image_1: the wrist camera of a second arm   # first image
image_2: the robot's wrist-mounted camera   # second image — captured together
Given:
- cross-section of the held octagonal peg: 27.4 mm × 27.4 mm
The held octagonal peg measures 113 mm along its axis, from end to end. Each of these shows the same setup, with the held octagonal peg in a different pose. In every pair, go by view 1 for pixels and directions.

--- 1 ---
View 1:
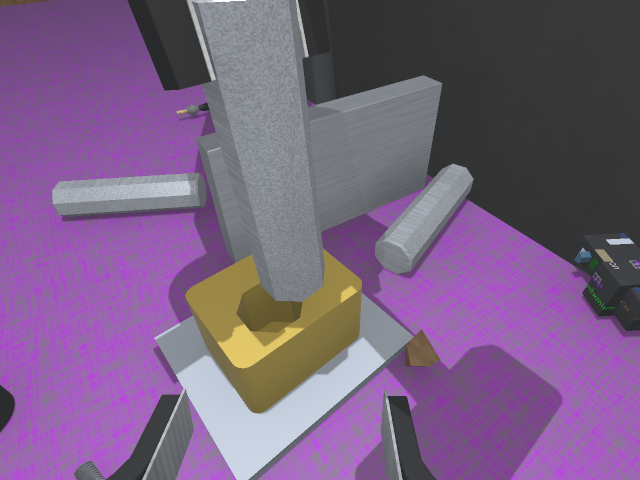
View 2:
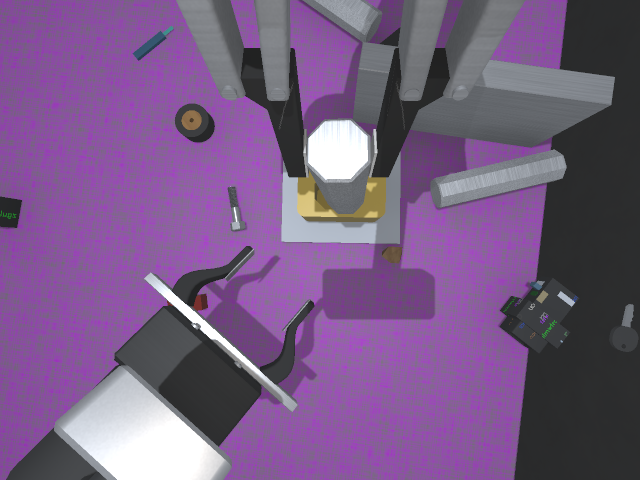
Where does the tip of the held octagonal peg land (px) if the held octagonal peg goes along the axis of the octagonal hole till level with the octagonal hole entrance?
(297, 303)

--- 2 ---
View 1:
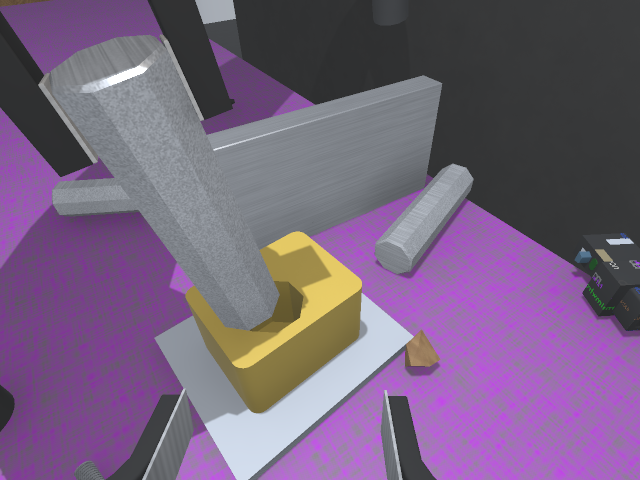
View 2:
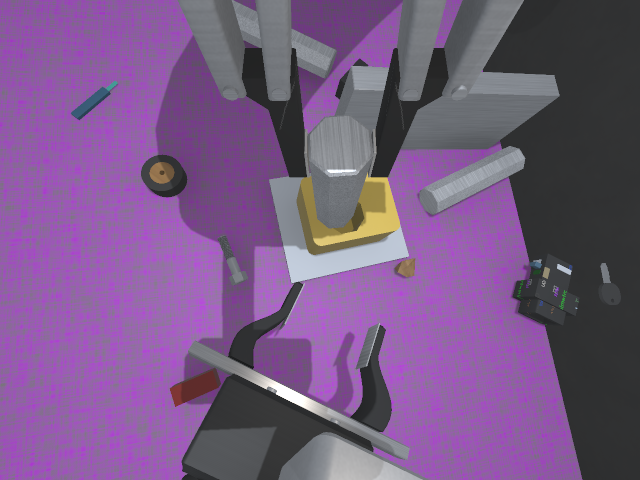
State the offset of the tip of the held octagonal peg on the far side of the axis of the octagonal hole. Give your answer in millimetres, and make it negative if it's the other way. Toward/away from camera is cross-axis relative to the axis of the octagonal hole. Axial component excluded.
-1.4
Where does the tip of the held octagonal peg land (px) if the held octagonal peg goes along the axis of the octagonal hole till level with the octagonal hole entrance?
(251, 312)

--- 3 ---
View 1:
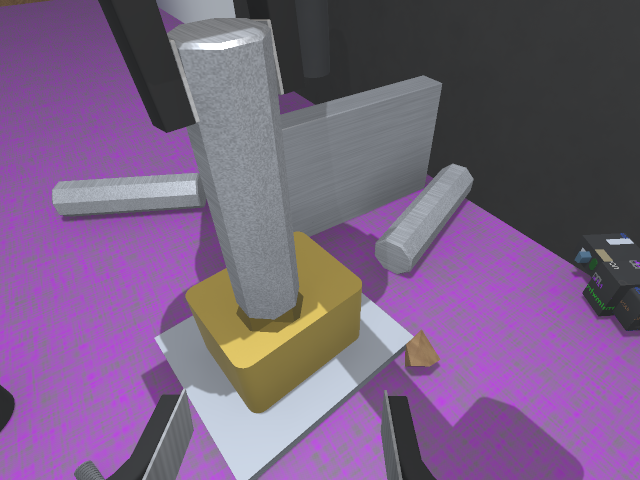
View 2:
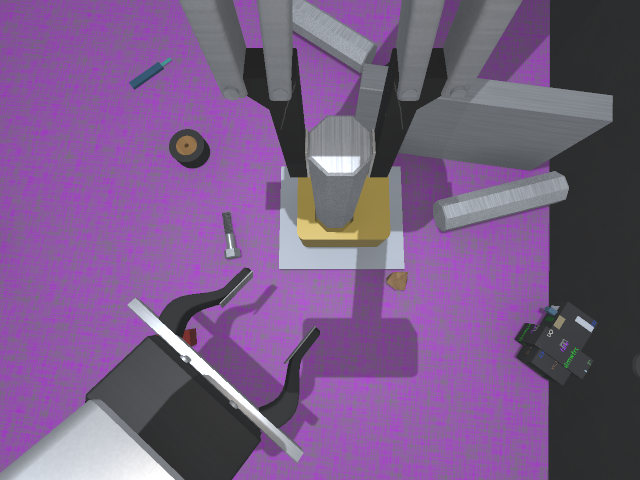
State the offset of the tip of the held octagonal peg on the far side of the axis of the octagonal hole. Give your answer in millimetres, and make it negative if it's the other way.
0.0
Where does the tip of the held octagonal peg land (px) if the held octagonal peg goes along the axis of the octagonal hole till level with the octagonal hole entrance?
(270, 304)

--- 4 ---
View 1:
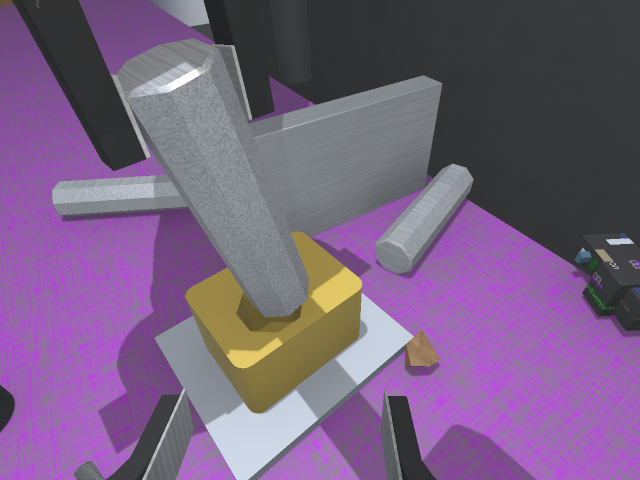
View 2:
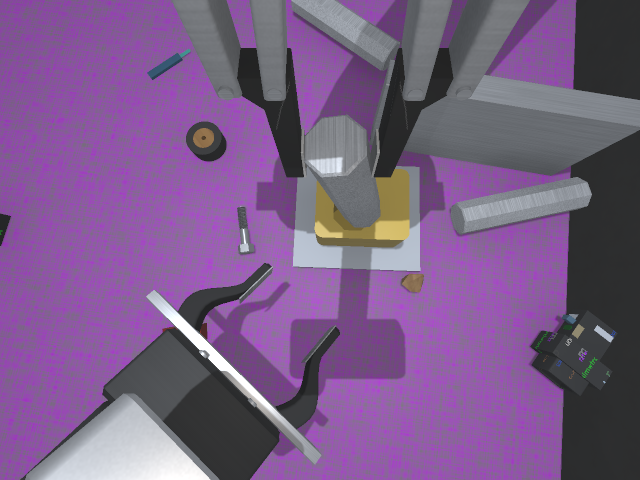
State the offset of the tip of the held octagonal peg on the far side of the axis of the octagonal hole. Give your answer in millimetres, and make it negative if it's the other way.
2.9
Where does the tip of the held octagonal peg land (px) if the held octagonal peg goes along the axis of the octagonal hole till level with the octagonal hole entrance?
(281, 297)

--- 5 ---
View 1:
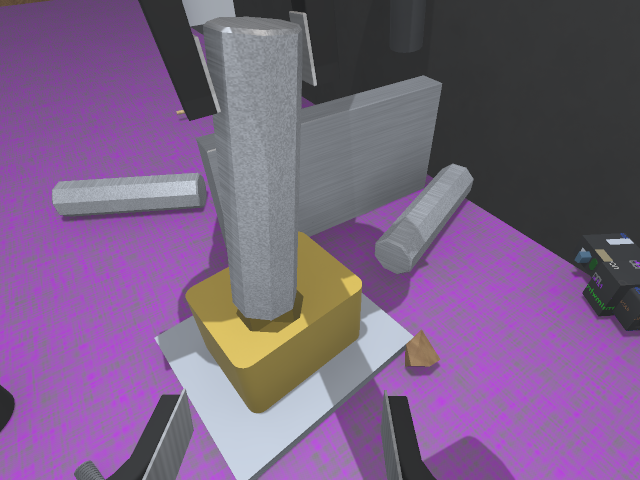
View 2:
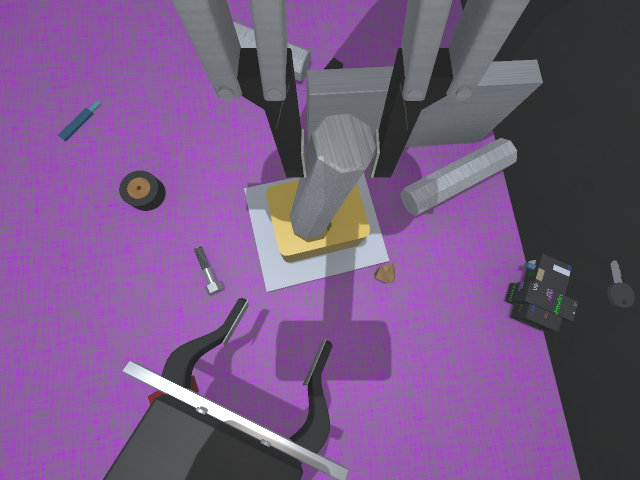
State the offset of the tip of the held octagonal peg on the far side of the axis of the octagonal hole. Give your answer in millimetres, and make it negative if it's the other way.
-1.2
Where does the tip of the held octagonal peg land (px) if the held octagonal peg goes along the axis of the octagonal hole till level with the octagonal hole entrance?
(267, 307)
